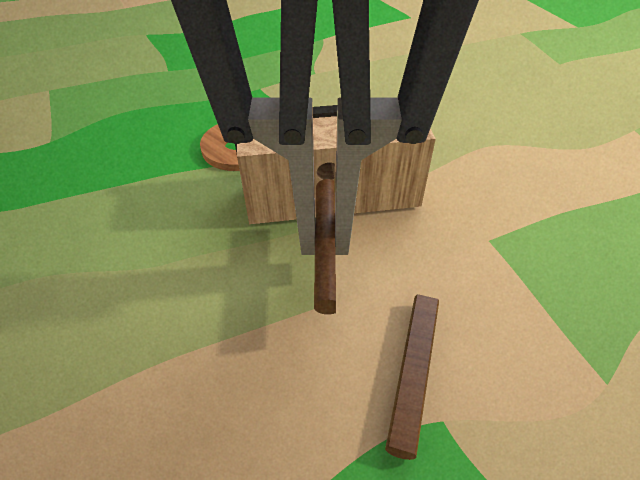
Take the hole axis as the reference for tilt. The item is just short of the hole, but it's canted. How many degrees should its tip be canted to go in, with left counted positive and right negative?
+8°
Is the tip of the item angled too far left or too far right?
Too far right
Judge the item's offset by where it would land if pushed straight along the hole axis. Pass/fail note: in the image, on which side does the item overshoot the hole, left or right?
Left
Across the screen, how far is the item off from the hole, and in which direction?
1.6 mm to the left
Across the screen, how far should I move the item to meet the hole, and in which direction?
1.6 mm to the right
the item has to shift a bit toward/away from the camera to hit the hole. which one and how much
toward, 3.4 mm
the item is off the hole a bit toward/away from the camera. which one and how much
away, 3.4 mm
